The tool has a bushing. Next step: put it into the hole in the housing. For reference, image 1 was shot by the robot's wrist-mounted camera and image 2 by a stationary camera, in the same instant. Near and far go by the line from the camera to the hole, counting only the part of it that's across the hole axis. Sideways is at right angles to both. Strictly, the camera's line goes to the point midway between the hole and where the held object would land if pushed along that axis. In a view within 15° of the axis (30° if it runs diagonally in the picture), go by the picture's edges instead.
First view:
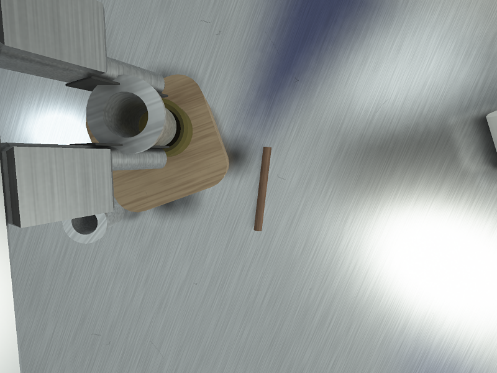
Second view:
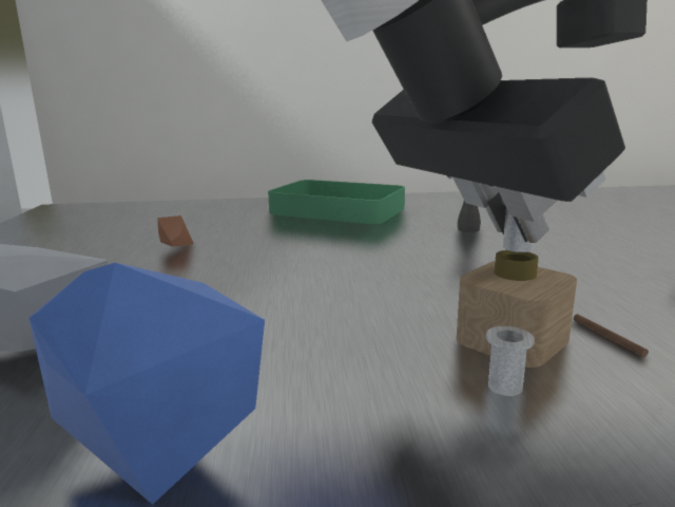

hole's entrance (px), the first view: (158, 127)
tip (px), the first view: (155, 126)
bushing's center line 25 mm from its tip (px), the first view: (130, 116)
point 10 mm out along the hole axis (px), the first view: (151, 124)
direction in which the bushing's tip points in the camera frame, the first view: [-0.03, -0.10, 0.99]
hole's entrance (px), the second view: (516, 255)
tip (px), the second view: (517, 247)
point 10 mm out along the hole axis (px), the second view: (518, 239)
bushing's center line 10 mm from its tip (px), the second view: (519, 231)
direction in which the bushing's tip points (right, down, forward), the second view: [0.01, 0.95, 0.30]
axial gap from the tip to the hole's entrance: 4.8 mm
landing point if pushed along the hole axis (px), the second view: (516, 255)
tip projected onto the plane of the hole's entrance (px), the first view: (158, 127)
